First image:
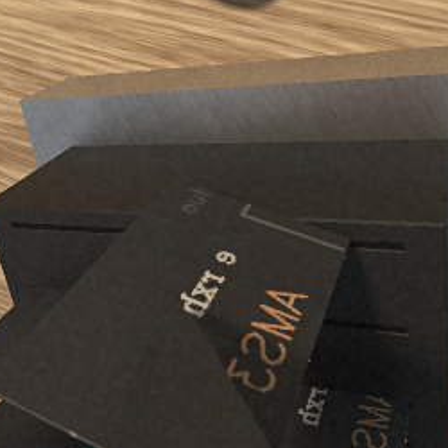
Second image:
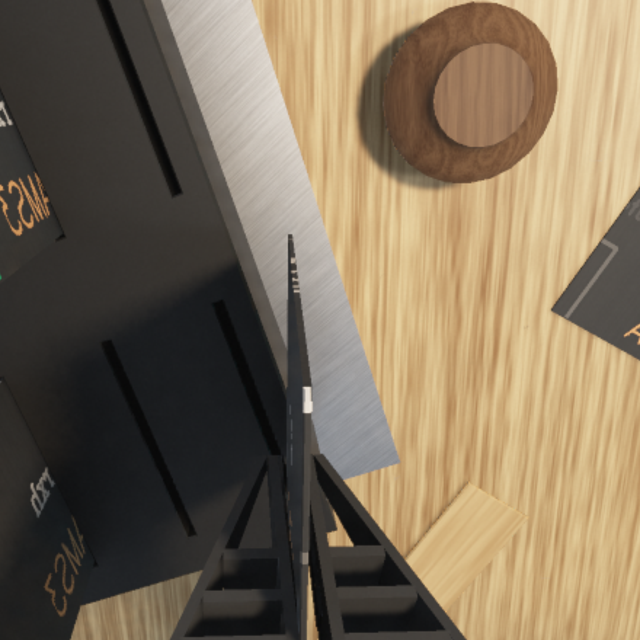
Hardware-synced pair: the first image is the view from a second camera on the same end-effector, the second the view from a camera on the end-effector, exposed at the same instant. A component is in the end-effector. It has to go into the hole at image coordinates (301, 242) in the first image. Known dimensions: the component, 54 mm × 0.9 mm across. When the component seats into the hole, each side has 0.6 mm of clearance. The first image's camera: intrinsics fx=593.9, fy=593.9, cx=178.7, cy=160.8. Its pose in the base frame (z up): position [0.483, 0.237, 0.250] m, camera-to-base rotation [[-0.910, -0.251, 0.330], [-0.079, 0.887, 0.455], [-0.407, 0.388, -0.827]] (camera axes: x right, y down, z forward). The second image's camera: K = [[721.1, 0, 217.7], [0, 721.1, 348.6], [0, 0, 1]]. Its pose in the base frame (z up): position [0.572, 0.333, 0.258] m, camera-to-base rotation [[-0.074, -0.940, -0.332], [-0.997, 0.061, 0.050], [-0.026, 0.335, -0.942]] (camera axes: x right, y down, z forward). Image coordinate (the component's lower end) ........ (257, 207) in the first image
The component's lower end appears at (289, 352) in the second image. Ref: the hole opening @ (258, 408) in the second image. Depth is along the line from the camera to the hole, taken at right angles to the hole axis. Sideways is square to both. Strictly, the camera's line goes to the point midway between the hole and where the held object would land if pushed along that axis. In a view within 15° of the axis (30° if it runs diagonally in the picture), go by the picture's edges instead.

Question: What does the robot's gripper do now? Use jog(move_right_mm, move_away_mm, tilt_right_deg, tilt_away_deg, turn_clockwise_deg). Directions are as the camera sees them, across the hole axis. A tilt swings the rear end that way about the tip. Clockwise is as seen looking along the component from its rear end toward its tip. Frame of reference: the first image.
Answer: jog(15.6, 3.6, 0, -3, -19)
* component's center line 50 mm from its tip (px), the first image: (188, 318)
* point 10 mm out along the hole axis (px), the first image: (293, 260)
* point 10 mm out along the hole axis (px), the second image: (259, 427)
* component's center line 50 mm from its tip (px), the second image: (295, 456)
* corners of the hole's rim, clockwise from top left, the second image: (213, 304), (222, 301), (299, 503), (291, 505)
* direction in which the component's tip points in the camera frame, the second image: [0.07, -0.33, 0.94]
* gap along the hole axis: 1.1 mm
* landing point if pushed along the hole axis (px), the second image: (288, 350)
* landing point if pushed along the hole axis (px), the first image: (258, 206)

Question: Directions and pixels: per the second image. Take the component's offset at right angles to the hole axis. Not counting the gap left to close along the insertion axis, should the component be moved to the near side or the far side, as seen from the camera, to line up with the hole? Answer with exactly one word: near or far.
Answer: far
